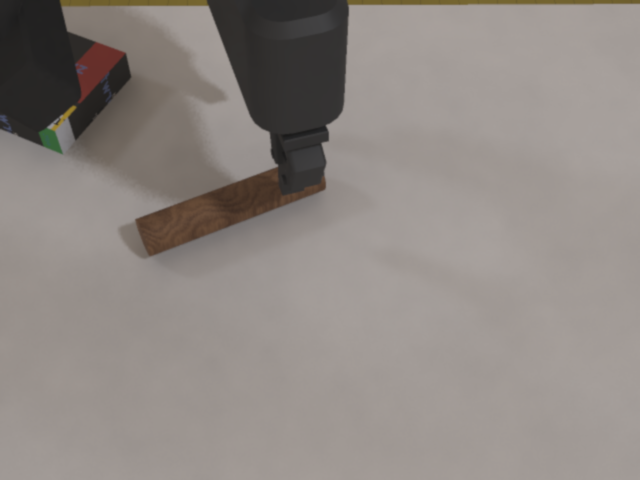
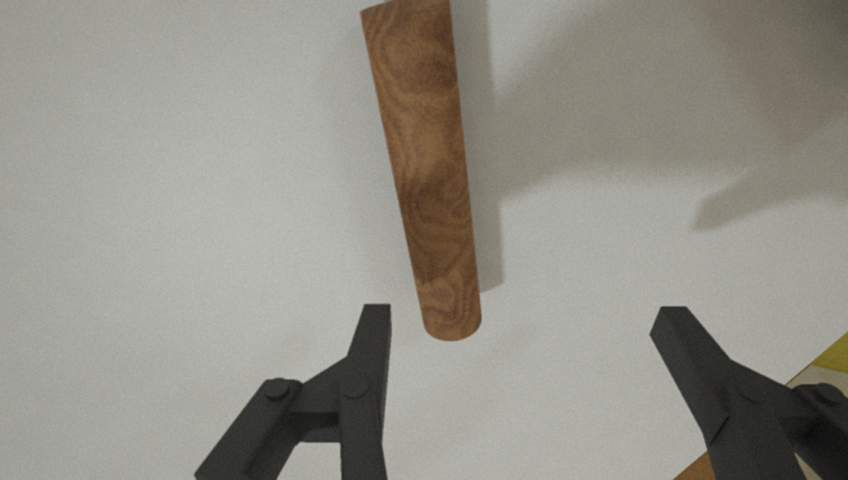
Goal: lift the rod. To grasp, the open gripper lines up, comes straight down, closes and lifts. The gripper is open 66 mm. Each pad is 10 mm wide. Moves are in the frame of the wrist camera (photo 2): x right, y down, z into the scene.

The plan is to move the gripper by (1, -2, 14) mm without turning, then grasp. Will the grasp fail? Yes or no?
Yes
